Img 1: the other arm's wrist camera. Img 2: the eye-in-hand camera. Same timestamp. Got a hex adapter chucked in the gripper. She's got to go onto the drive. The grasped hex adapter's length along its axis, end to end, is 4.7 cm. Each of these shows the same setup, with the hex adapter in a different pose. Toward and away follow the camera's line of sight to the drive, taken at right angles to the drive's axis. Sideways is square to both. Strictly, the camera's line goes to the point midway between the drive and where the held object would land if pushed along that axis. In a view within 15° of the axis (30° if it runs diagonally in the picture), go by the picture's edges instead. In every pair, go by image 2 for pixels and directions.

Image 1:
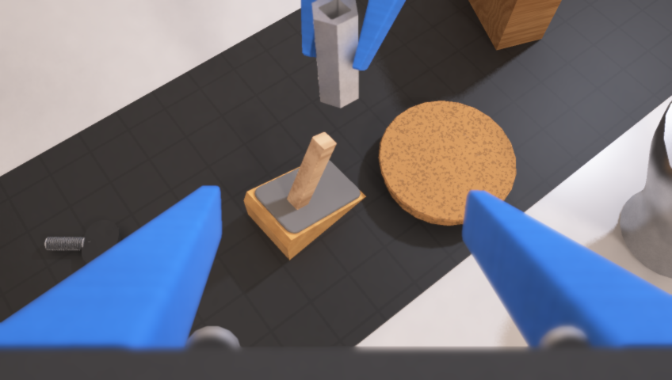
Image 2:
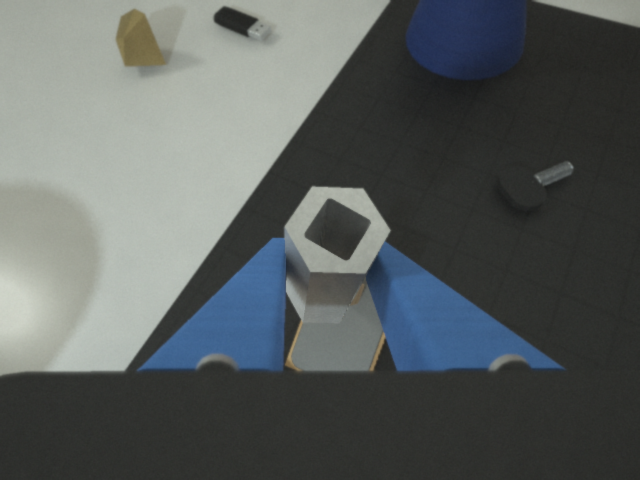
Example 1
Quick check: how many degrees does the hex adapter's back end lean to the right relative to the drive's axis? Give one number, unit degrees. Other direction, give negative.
+16
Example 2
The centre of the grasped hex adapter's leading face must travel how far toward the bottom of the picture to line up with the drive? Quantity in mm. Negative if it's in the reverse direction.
0
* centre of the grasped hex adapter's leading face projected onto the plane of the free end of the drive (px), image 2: [339, 291]
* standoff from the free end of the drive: 30 mm

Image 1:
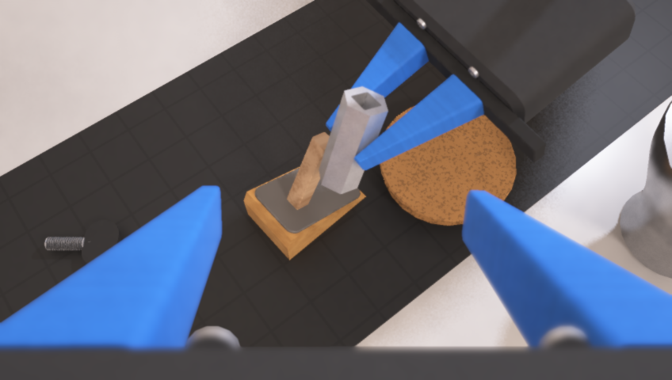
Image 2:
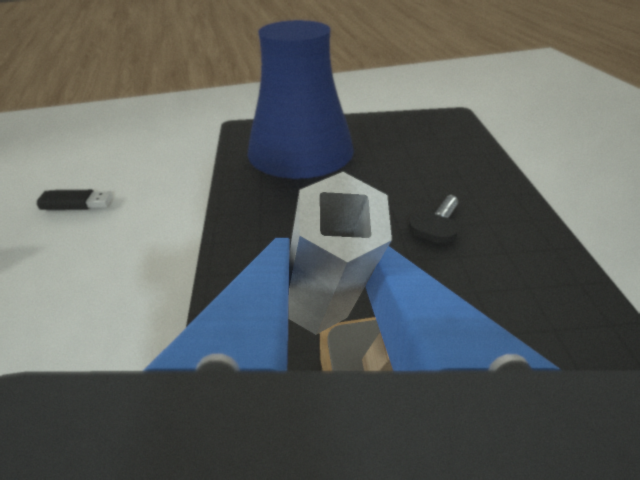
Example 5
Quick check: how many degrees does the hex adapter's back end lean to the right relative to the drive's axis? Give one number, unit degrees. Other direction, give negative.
+3
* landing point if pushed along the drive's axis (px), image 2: [315, 300]
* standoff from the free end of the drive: 1 mm
